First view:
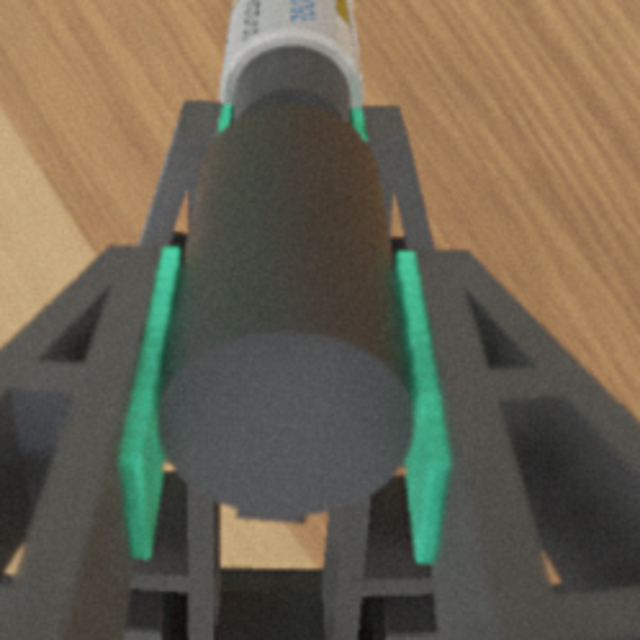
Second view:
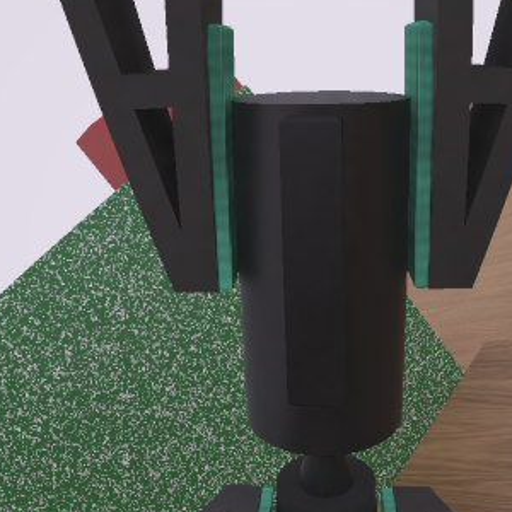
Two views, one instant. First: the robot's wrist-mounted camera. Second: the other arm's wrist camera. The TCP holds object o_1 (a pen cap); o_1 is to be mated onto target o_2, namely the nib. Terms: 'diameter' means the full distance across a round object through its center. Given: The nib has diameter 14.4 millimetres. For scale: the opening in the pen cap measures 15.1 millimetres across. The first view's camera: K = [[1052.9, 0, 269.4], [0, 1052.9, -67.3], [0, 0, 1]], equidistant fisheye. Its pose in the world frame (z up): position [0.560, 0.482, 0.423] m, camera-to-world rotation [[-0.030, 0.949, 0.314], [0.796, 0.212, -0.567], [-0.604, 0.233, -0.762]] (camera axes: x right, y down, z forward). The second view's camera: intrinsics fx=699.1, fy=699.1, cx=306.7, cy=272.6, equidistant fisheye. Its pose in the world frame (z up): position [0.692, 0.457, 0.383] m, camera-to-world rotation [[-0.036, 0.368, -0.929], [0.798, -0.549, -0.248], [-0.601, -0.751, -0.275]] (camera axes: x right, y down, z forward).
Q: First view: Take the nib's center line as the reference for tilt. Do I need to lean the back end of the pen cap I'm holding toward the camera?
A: No.
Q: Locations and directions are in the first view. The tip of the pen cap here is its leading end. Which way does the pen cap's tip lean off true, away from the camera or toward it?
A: Away
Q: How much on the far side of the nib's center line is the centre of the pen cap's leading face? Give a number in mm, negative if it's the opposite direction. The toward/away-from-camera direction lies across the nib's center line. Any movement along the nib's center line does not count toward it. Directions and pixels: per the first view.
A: 0
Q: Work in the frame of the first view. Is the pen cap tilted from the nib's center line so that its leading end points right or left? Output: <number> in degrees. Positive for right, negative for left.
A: 0
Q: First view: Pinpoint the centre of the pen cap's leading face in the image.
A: [289, 184]
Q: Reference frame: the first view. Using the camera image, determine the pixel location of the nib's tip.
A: [290, 171]
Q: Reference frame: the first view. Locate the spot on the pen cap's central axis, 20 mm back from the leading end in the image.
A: [288, 293]
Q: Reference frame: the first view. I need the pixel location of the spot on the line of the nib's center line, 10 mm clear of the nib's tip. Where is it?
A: [289, 222]
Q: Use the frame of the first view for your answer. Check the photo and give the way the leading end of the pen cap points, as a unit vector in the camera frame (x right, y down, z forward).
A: [0.02, -0.26, 0.96]
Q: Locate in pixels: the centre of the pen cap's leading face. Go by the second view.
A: [324, 415]
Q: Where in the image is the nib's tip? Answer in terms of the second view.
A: [325, 437]
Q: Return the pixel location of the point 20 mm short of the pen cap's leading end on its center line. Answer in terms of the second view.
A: [322, 260]
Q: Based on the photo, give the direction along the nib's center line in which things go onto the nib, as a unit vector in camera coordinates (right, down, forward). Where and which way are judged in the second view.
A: [0.02, 0.93, 0.37]
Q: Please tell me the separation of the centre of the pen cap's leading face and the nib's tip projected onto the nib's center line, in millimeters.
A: 3
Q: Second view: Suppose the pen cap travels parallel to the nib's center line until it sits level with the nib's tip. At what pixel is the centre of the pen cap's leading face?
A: [325, 436]
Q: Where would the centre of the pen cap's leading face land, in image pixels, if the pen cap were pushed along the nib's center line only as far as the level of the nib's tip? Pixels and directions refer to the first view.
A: [289, 168]
